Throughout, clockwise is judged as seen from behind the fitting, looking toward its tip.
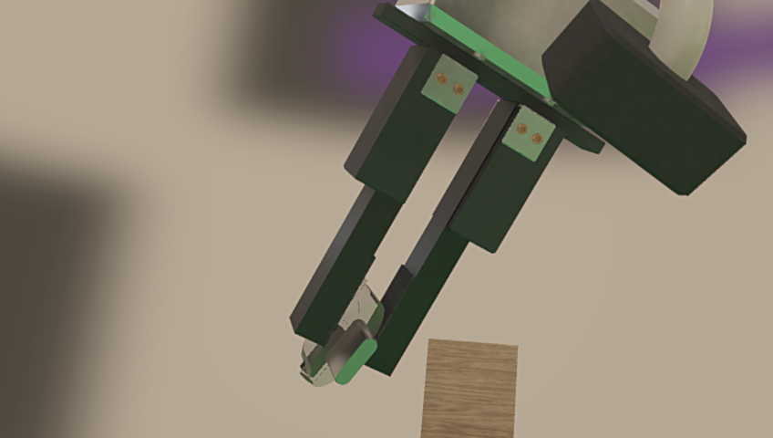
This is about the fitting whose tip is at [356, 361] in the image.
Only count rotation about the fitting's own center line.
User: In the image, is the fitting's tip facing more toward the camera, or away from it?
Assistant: toward
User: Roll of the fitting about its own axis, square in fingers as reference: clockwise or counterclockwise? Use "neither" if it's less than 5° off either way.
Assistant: counterclockwise
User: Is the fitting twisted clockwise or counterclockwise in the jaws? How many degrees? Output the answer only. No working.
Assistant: 11° counterclockwise
